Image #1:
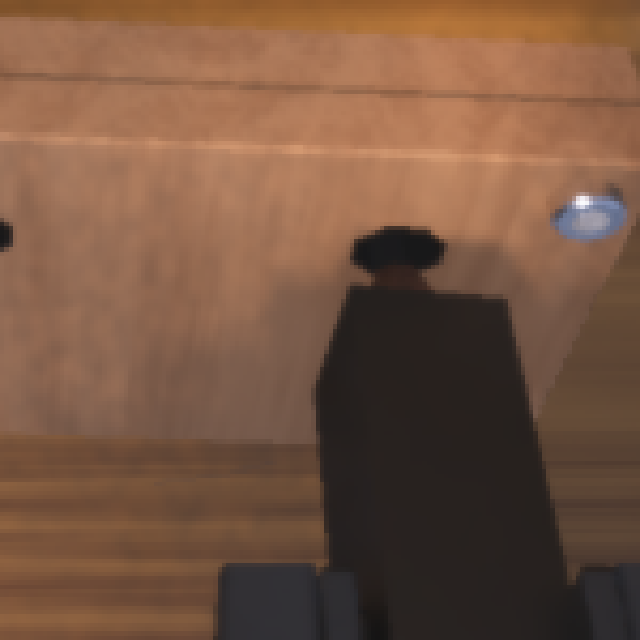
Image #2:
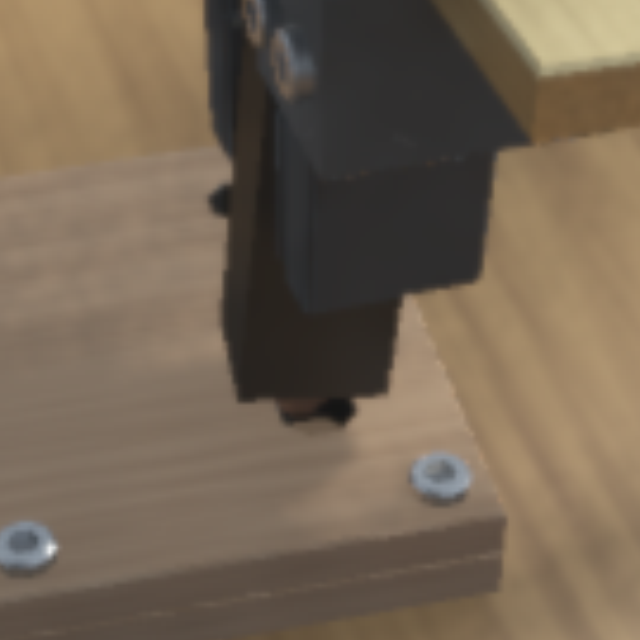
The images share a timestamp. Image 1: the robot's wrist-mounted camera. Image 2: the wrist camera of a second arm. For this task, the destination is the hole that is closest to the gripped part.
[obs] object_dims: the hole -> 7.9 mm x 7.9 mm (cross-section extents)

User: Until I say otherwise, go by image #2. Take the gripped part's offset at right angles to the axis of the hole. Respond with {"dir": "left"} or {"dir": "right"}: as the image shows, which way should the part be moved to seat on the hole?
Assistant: {"dir": "right"}

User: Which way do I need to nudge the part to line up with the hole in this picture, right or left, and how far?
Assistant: Right, 2.1 mm

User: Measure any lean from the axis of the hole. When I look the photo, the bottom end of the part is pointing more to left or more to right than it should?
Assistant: left
